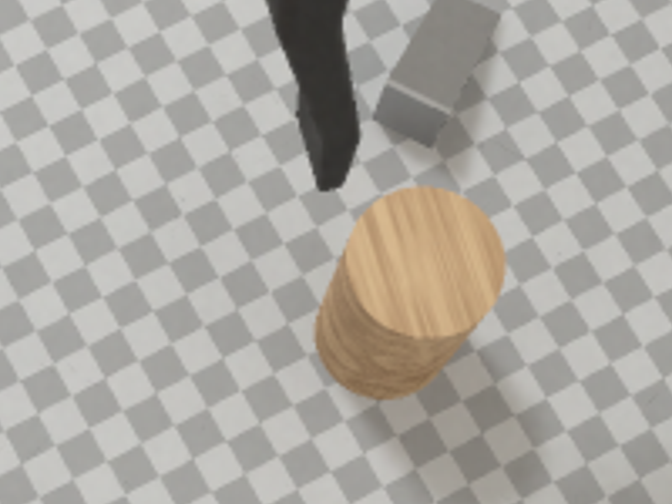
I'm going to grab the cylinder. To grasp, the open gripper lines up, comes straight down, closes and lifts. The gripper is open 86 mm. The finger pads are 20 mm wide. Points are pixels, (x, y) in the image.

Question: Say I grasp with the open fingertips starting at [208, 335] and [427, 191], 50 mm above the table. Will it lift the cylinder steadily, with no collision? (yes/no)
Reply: no
